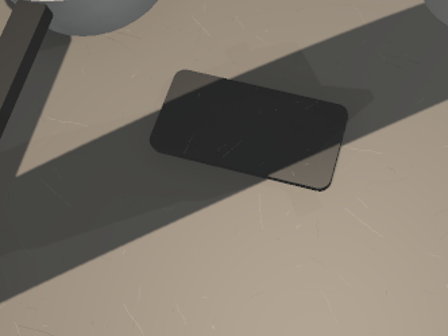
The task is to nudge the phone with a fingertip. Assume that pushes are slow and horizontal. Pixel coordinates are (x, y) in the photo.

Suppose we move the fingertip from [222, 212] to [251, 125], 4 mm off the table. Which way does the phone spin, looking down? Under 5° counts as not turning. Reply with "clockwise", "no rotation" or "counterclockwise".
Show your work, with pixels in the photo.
In the photo, it goes mostly up.
The center of mass is at [250, 128].
The push's line passes through the center of mass.
Pushing up, through the center of mass, slides it with almost no turn.
Answer: no rotation
